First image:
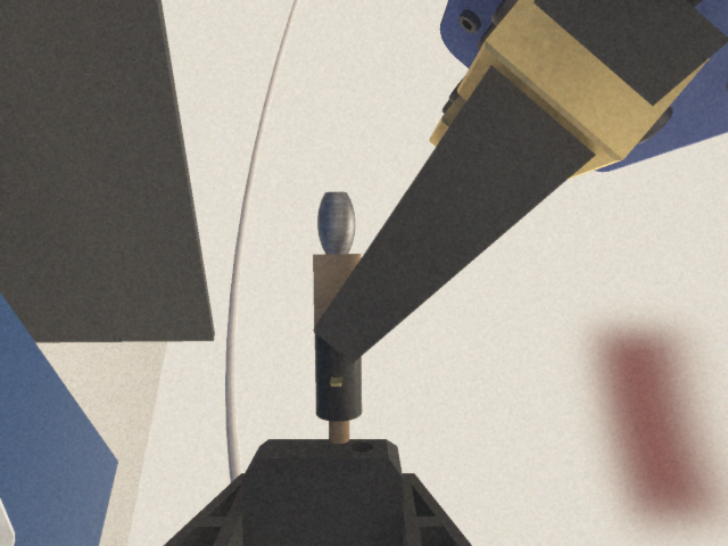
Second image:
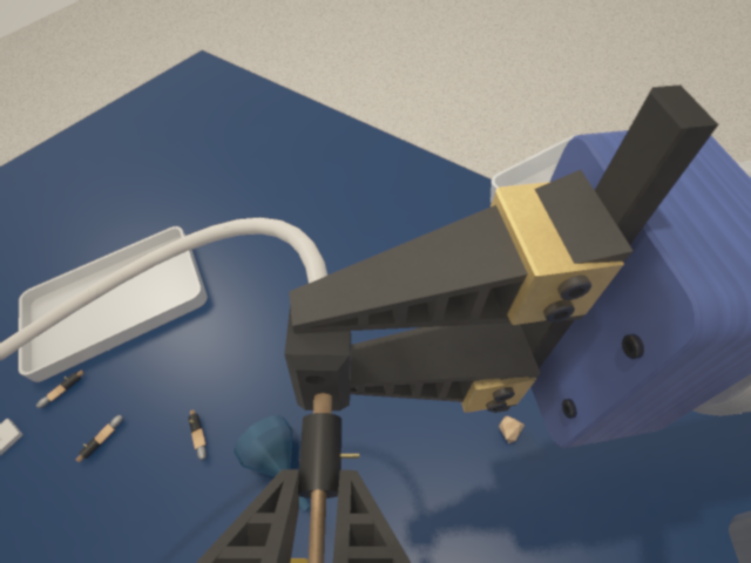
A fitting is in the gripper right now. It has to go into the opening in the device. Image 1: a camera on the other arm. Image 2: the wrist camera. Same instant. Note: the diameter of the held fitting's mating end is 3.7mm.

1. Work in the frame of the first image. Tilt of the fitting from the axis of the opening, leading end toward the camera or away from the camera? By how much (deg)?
away, 1.2°
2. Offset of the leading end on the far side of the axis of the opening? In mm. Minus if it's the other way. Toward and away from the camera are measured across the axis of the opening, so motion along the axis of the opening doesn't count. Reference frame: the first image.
-1.5
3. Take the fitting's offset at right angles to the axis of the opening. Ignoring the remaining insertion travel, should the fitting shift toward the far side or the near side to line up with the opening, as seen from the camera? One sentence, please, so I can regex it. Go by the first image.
It should shift toward the far side.
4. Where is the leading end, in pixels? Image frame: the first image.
(339, 439)
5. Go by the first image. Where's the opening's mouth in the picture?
(361, 447)
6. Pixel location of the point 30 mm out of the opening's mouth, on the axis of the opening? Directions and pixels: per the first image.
(361, 283)
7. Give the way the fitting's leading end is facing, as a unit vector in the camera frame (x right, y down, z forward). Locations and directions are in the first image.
[0.01, 1.00, 0.06]
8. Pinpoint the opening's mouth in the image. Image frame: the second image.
(315, 379)
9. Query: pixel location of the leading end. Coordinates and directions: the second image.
(323, 396)
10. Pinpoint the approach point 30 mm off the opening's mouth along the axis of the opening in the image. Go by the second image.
(302, 543)
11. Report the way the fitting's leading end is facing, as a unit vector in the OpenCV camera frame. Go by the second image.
[-0.02, -0.82, 0.57]
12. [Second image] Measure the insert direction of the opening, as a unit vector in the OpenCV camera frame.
[0.00, -0.81, 0.58]
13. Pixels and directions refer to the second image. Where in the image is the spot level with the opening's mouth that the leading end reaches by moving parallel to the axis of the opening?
(323, 387)
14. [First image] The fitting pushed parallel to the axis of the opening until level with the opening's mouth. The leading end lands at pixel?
(339, 450)
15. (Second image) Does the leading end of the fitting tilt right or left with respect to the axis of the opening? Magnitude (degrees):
left, 1.2°
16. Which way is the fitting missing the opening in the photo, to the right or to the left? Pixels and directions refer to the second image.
It's missing it to the right.
